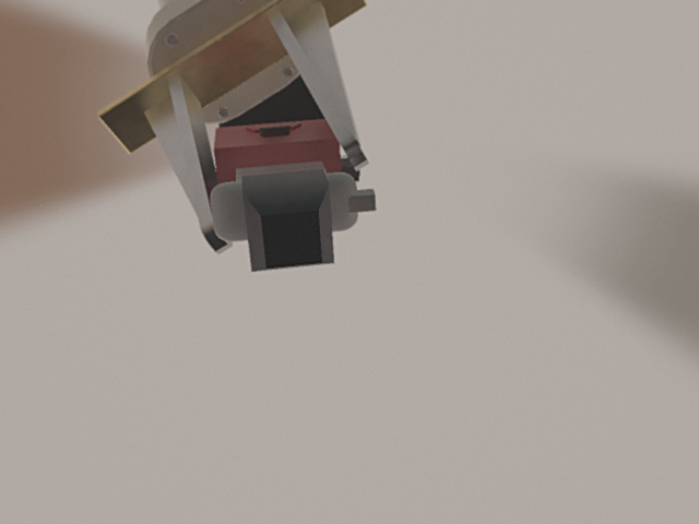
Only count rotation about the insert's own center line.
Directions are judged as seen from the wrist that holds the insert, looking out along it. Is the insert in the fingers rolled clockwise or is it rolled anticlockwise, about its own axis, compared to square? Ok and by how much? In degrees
27° anticlockwise

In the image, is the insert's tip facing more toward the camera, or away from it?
Toward

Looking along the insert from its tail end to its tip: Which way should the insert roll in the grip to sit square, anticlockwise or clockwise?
Clockwise
